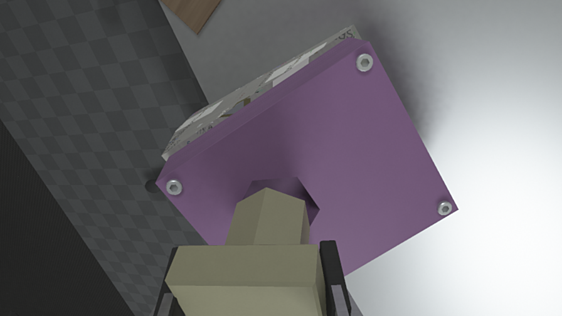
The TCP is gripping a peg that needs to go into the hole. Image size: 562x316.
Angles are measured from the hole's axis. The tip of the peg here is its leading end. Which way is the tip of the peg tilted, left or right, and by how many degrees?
Right, 15 degrees

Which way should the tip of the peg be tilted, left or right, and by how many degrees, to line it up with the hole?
Left, 15 degrees

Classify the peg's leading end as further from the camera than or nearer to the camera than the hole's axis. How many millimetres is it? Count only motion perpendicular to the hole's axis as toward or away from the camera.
Nearer, 2 mm

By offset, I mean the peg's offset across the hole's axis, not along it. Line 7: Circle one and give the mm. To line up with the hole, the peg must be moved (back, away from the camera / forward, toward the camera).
Back, away from the camera, 2 mm

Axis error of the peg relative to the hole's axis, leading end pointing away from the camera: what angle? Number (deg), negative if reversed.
-17

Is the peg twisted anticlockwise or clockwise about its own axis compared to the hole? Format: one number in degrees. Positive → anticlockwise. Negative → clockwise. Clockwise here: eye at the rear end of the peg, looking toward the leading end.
-23
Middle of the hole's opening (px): (277, 213)
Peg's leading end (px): (273, 215)
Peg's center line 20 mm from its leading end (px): (266, 255)
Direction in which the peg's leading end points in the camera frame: [0.13, -0.63, 0.77]
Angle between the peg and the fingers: 13°
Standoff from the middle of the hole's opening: 6 mm
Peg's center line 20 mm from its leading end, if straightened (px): (277, 242)
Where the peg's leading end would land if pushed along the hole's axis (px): (272, 209)
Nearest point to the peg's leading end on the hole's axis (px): (278, 220)
